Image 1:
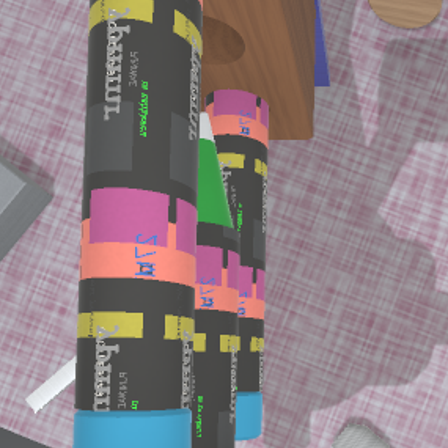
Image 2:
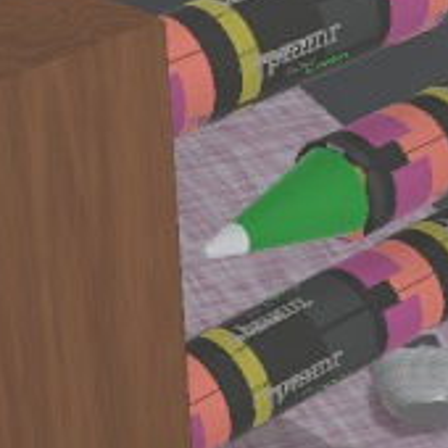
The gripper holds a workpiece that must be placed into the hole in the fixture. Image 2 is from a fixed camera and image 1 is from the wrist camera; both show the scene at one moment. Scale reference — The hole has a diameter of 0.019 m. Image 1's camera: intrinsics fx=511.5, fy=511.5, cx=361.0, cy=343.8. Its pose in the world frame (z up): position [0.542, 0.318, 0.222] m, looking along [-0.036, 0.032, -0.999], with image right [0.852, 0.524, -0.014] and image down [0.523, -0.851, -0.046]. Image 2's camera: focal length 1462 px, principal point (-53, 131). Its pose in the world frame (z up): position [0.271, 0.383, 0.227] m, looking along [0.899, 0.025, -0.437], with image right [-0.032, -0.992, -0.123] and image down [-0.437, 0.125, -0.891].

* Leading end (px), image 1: (204, 113)
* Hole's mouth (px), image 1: (204, 41)
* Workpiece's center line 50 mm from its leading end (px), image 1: (198, 317)
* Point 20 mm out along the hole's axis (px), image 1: (202, 122)
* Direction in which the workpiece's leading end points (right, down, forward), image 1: [0.01, -1.00, 0.05]
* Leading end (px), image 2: (204, 254)
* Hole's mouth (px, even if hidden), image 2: (121, 275)
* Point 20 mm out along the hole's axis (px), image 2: (217, 229)
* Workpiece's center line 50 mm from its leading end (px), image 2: (417, 150)
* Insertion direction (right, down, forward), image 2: [-0.83, 0.33, -0.44]
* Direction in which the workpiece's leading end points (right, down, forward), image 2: [-0.83, 0.33, -0.44]
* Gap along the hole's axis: 16.4 mm
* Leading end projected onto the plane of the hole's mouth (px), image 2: (125, 292)
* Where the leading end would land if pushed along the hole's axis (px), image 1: (205, 48)

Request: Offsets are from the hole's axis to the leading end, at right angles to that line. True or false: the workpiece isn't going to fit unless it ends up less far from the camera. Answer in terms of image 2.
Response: True

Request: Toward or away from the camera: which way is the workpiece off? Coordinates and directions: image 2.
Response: Away from the camera

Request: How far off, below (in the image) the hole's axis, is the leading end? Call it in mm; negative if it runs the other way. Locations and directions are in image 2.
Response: 2.6

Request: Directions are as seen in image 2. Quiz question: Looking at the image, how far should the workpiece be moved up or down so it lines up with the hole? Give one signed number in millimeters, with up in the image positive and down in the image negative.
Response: +2.6 mm

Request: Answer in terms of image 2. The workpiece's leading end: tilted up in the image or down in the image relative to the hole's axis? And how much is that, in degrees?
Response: 0°

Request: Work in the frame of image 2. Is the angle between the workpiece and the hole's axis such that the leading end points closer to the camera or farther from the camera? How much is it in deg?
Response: 0°

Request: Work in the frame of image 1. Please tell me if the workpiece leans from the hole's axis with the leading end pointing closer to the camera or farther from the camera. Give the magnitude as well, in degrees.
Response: 0°
